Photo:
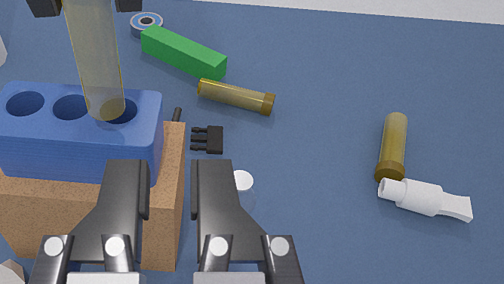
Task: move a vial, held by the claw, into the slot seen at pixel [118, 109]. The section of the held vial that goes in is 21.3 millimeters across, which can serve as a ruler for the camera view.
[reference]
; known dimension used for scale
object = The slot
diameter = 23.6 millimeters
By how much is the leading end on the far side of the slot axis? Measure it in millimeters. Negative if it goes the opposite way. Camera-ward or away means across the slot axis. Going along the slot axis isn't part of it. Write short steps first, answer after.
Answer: Leading end at (106, 108), slot at (118, 109)
Gap along the axis ≈ 14.0 mm
Pushed straight in, it lands at (110, 125)
Its miss has a component of 15.2 px towards the camera
Scale that way ≈ 1.15 px/mm
Offset = 15.2 / 1.15 = 13.2 mm
Answer: -13.2
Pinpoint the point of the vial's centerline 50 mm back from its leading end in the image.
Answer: (92, 32)
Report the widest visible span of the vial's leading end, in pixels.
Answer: 34 px
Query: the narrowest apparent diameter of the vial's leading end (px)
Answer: 23 px
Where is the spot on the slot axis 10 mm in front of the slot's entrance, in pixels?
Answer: (116, 96)
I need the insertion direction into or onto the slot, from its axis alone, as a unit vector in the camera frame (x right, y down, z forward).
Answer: [-0.02, 0.65, 0.76]
